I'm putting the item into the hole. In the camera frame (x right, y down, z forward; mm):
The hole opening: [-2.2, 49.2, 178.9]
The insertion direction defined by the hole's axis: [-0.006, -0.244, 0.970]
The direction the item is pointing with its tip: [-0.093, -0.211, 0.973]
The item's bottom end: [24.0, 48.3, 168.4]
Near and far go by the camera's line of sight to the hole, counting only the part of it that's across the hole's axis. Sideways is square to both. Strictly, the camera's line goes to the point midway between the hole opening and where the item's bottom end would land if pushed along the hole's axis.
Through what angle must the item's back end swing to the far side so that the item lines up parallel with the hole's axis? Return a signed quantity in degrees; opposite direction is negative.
1
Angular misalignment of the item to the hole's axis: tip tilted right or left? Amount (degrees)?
5° left
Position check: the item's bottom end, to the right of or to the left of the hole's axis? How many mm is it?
26 mm right
